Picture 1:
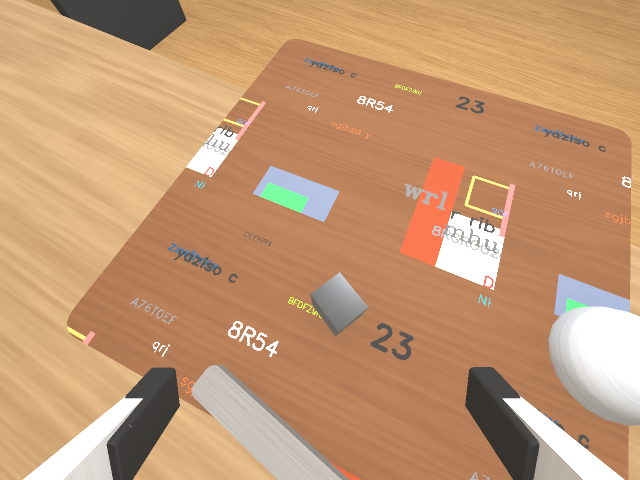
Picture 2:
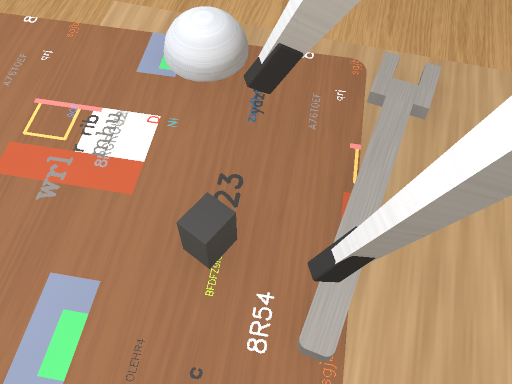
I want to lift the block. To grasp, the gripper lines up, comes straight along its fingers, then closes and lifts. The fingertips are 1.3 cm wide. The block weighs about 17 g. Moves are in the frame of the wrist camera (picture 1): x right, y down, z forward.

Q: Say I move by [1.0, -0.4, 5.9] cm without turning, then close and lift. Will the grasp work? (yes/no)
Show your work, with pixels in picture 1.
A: Open fingertips: [248, 324] and [429, 324]
Their height above the table: 2.9 cm
Way in: clear.
The fingers overlap it by 0.6 cm from their tips.
They meet a corner or a slope.
That's too steep for friction to hold.
Answer: no

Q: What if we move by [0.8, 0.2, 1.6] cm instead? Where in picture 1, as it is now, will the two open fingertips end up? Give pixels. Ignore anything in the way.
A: [218, 370] and [465, 370]

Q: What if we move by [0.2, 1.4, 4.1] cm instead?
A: [223, 371] and [427, 371]
